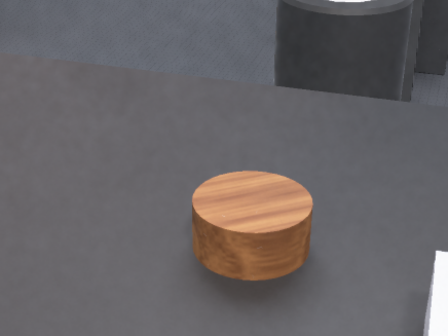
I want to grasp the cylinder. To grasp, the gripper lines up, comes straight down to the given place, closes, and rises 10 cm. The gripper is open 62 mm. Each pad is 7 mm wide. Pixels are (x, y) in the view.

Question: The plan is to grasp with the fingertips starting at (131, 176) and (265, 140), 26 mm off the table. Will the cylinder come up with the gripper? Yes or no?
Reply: No
